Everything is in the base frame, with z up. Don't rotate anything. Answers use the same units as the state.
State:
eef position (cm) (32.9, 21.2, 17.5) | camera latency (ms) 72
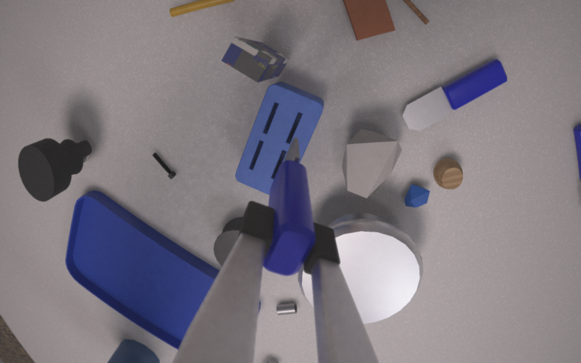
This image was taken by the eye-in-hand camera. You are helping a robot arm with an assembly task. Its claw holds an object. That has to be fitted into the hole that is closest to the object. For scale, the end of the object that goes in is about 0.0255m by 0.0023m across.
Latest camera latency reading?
72 ms
